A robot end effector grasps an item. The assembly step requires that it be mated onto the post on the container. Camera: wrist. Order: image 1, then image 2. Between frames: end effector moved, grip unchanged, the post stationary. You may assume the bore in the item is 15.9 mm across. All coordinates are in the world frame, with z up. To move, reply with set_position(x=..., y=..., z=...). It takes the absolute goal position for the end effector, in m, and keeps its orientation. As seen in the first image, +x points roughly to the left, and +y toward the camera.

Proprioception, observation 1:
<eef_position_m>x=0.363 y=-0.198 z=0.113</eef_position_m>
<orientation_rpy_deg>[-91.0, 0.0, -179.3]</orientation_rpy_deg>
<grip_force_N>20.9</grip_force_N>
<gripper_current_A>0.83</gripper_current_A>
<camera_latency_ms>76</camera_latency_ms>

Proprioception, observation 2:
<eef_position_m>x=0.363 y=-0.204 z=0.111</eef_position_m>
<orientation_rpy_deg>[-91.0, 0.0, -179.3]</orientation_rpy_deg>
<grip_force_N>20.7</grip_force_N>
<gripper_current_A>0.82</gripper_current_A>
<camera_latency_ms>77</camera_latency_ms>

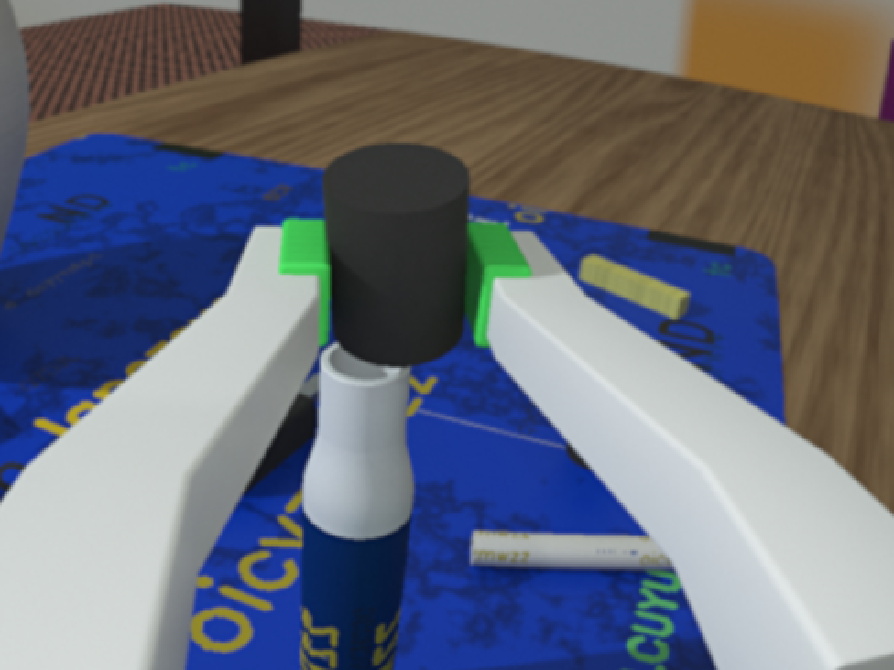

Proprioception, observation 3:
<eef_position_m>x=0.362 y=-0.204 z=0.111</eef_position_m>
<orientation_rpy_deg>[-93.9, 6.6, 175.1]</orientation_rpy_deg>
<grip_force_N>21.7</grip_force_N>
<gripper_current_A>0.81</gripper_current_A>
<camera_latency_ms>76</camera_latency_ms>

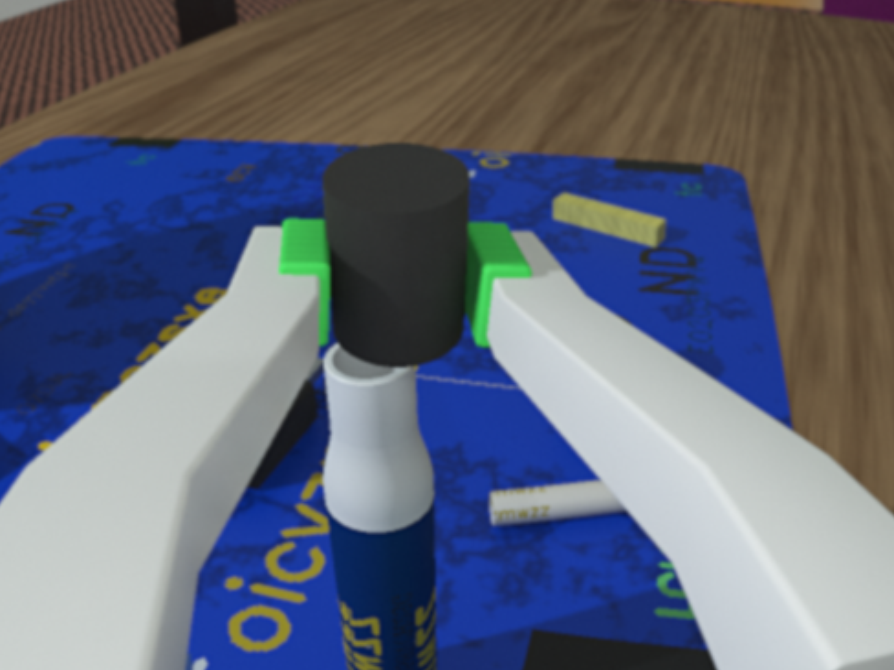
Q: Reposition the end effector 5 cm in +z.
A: set_position(x=0.362, y=-0.204, z=0.161)
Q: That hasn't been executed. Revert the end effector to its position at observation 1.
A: set_position(x=0.363, y=-0.198, z=0.113)
